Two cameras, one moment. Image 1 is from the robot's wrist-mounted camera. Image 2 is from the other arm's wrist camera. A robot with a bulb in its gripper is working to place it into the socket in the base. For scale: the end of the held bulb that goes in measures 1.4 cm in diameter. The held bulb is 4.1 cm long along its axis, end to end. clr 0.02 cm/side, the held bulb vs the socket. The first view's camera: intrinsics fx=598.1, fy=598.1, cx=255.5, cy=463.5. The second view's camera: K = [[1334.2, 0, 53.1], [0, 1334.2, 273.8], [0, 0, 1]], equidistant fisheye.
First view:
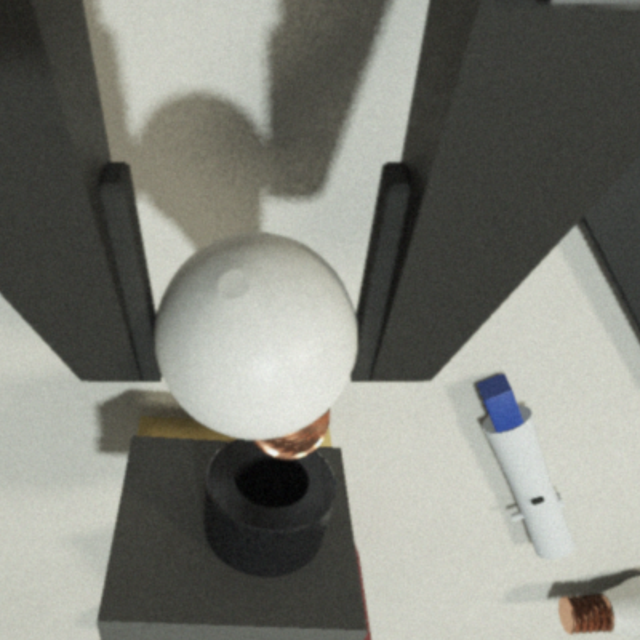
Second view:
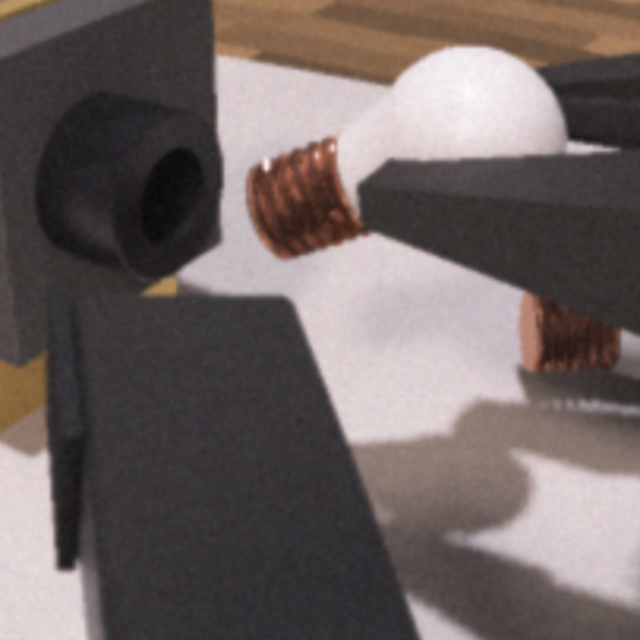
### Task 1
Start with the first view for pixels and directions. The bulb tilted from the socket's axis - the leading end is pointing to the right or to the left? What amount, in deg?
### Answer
right, 11°
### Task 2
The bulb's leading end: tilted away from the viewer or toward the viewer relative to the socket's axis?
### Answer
away
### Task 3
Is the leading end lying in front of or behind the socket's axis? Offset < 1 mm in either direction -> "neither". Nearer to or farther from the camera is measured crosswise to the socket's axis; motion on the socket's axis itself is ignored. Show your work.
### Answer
The first view: leading end at (289, 420), socket at (271, 478)
The second view: leading end at (271, 212), socket at (172, 197)
Let g be the gap along the axis, d the offset away from the first view's camera, and s the offset to the right in the first view
s ≈ 1.3 mm
In the first view it looks 9.8 mm out along the axis: 0.66 g + 0.75 d - 0.01 s = 9.8
In the second view it looks -1.8 mm across the axis (down is positive): 0.93 d + 0.38 s = -1.8
Solving: g = 17.7 mm, d = -2.5 mm
Answer: in front
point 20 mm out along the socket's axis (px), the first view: (284, 398)
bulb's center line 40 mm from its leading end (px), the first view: (236, 289)
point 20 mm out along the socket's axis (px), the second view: (290, 232)
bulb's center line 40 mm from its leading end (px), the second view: (551, 116)
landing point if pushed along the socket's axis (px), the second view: (167, 182)
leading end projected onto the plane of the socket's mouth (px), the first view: (276, 489)
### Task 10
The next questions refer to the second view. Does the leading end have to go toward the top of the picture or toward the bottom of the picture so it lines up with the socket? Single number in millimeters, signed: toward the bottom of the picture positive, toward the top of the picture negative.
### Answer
1.8
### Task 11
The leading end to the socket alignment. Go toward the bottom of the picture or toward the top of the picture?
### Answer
down
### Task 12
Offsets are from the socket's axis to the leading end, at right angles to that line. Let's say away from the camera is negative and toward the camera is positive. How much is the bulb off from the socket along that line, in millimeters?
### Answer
+2.1 mm
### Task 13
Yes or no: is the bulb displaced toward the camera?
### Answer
Yes
